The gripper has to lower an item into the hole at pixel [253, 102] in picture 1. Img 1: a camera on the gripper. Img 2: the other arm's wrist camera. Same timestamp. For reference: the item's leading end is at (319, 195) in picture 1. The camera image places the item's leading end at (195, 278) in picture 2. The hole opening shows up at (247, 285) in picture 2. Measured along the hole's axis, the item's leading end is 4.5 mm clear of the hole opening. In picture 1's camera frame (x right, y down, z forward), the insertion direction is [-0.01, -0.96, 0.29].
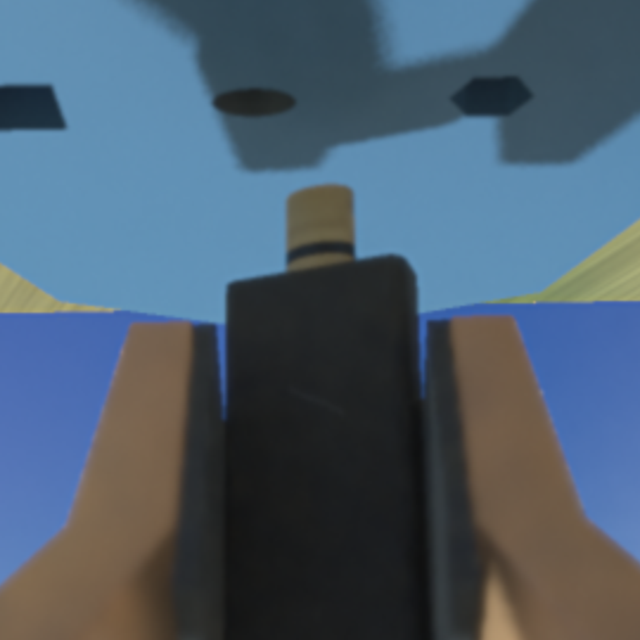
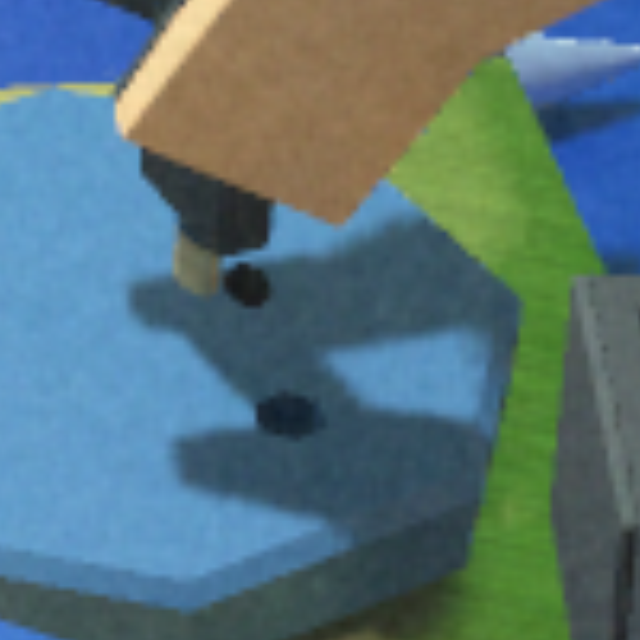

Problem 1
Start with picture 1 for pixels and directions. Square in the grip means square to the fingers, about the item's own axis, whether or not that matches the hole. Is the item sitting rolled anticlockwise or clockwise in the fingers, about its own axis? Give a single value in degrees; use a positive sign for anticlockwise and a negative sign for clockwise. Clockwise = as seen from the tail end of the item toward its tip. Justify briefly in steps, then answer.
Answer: Across its tip, its midline runs from (286, 201) to (353, 188)
Square in the fingers, that would run from (284, 196) to (354, 194)
So it's rolled about 19° anticlockwise
Answer: 19
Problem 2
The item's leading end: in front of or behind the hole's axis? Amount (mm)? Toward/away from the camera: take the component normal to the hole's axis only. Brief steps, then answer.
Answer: Picture 1: tip at (319, 195), hole at (253, 102)
Picture 2: tip at (195, 278), hole at (247, 285)
Let g be the gap along the axis, d the offset away from picture 1's camera, and s the offset to the right in picture 1
s ≈ 4.6 mm
In picture 1 it looks 6.4 mm out along the axis: 0.85 g + 0.52 d - 0.01 s = 6.4
In picture 2 it looks -4.0 mm across the axis (right is positive): -0.98 d + 0.22 s = -4.0
Solving: g = 4.5 mm, d = 5.1 mm
Answer: 5.1 mm behind
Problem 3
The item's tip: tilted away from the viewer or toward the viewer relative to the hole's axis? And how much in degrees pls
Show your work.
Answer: Tip at (319, 195)
30 mm back along its center line: (326, 603)
If it were straight, that would be at (326, 607)
The difference has a component of 2.9 px toward the viewer
At about 2.89 px/mm, that's 2.9 / 2.89 = 1.0 mm
Its tail end leans asin(1.0 / 30) = 2° that way, so its tip points away from the viewer
Answer: 2° away
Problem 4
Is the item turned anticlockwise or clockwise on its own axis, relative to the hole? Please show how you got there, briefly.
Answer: Across its tip, its midline runs from (286, 201) to (353, 188)
Matched to the hole, that would run from (284, 196) to (354, 194)
So it's rolled about 19° anticlockwise
Answer: Anticlockwise
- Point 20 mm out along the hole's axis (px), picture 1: (254, 373)
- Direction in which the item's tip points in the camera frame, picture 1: [-0.01, -0.95, 0.33]
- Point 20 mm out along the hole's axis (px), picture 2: (264, 73)
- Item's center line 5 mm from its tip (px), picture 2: (201, 225)
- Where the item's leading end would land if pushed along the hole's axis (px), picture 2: (192, 323)
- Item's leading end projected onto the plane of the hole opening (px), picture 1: (318, 140)
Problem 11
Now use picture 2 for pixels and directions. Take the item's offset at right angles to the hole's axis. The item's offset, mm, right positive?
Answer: -4.1 mm
